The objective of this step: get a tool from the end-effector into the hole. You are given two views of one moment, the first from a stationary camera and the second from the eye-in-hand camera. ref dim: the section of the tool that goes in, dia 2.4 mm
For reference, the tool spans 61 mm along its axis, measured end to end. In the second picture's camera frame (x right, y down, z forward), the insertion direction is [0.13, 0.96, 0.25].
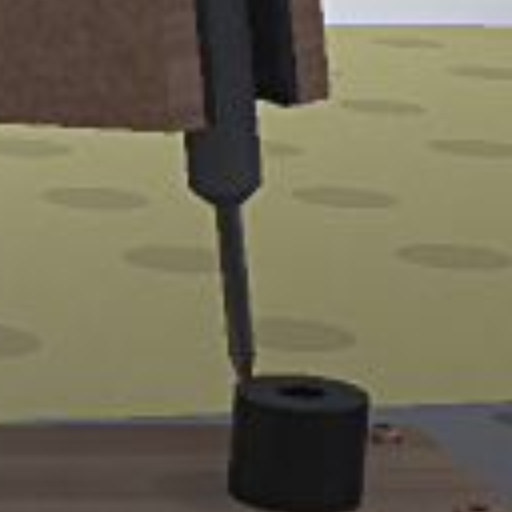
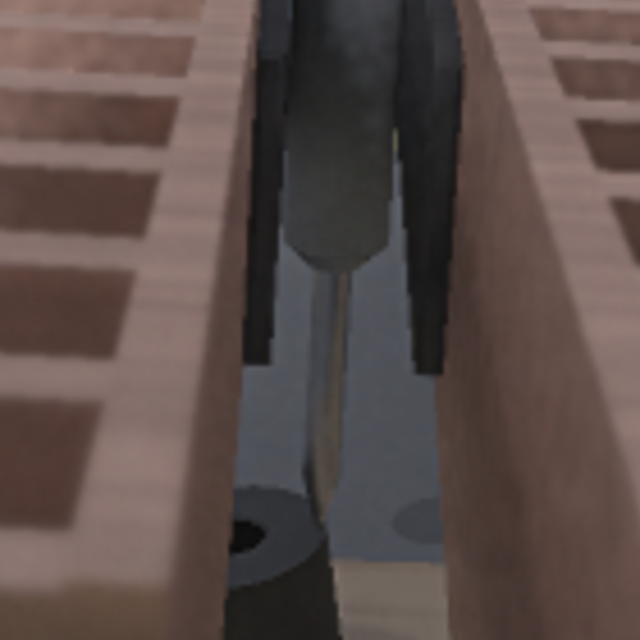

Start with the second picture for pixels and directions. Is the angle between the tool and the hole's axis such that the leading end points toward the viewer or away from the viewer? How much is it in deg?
1 deg away
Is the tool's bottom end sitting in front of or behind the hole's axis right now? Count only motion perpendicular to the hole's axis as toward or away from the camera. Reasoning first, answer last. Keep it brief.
The second picture: leading end at [318, 527], hole at [230, 535]
The first picture: leading end at [245, 392], hole at [301, 391]
Let g be the gap along the axis, d the offset away from the second picture's camera, and s the offset to the right in the second picture
s ≈ 5.5 mm
In the second picture it looks -0.4 mm out along the axis: 0.87 g + 0.49 d - 0.01 s = -0.4
In the first picture it looks -0.5 mm out along the axis: 0.97 g - 0.21 d - 0.16 s = -0.5
Solving: g = 0.2 mm, d = -1.0 mm
Answer: in front
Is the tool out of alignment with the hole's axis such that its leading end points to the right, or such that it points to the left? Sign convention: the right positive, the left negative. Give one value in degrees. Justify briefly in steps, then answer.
Leading end at [318, 527]
30 mm back along its center line: [344, 71]
If it were straight, that would be at [256, 73]
The difference has a component of 87.0 px to the right
At about 16.97 px/mm, that's 87.0 / 16.97 = 5.1 mm
Its top leans asin(5.1 / 30) = 10° that way, so its leading end points to the left
Answer: -10
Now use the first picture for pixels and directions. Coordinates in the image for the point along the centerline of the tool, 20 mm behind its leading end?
[225, 178]
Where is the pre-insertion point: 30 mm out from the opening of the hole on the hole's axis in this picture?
[323, 63]
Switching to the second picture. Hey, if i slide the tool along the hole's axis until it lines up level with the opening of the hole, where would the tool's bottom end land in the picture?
[318, 529]
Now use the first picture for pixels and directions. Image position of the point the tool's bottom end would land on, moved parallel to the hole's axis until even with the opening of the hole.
[245, 394]
